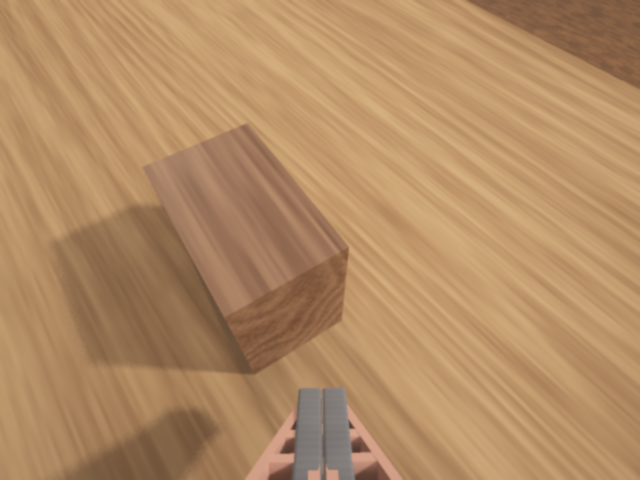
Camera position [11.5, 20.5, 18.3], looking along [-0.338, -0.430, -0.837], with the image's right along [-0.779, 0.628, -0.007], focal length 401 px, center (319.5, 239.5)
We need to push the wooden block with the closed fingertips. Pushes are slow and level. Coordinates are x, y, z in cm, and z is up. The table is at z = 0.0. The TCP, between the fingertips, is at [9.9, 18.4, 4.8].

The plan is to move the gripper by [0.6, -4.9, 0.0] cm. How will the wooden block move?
It slides, and turns clockwise by about 15° (seen from above).

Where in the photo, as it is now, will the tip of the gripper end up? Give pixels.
[225, 303]
